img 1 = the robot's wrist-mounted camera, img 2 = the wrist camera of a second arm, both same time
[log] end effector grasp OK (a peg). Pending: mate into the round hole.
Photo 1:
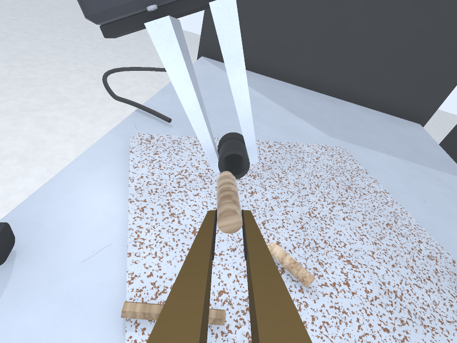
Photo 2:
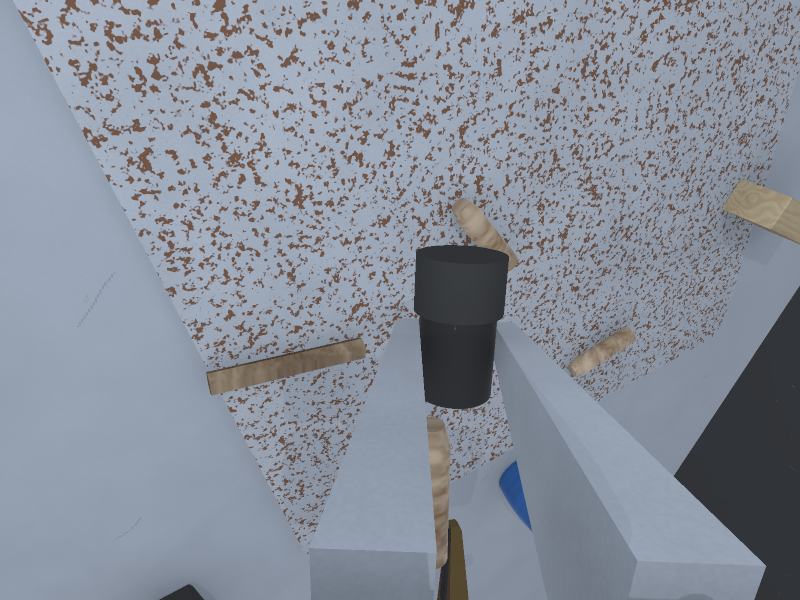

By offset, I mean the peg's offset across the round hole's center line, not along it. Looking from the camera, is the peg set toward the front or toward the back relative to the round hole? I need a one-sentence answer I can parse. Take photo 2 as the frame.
It is set toward the back.

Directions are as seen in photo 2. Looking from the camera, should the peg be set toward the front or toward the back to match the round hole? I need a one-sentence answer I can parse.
It should be set toward the front.

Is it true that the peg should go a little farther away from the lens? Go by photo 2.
No

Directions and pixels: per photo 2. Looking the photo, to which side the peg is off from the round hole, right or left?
Left

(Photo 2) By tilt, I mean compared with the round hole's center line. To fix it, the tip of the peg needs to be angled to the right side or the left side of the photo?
It needs to be angled to the right side.

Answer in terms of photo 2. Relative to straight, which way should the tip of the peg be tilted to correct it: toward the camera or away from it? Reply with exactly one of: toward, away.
away
